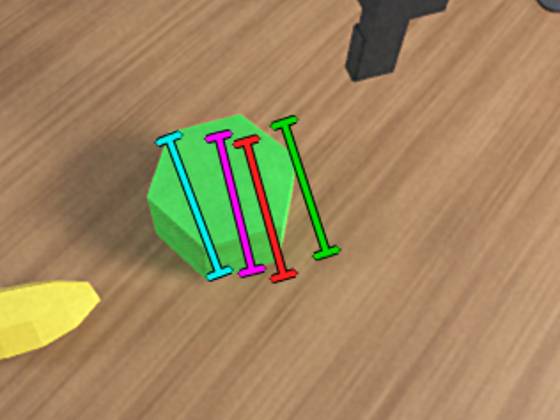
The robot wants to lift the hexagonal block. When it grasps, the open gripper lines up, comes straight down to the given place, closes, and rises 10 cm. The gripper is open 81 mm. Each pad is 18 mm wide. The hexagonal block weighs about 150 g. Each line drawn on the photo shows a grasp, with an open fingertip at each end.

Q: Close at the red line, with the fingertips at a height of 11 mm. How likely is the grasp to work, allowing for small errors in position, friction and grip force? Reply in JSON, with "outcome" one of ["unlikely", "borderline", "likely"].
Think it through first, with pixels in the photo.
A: Open fingertips: (246, 141) and (283, 275)
Way in: clear.
The fingers overlap it by 32 mm from their tips.
Width at the pads: 66 mm
Once gripped, the pads press on it head-on.
Weight: about 150 g
Center of mass: (224, 196), 21 mm horizontally from the middle of where it's gripped
The pads can hold that.
Answer: {"outcome": "likely"}
